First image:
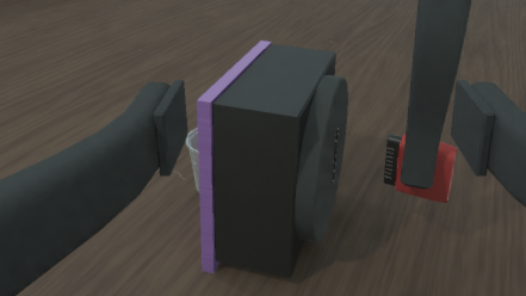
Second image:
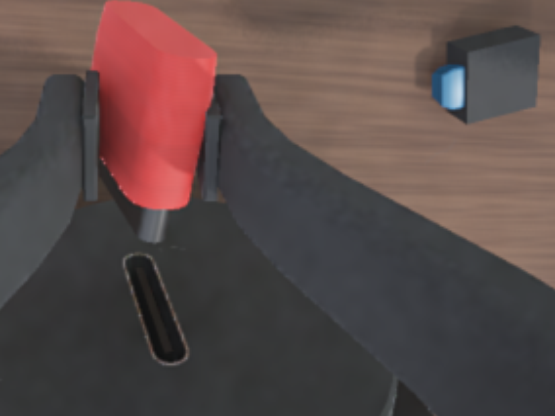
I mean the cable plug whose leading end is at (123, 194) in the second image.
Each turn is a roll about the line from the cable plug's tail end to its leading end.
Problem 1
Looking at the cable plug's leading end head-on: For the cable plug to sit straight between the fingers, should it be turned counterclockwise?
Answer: Yes

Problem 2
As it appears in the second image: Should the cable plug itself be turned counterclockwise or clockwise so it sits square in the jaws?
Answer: Clockwise

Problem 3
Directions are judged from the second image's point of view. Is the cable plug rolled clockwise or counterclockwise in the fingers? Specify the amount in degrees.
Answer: Counterclockwise, 20°

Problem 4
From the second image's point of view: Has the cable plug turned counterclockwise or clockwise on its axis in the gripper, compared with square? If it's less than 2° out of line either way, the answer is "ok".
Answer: Counterclockwise
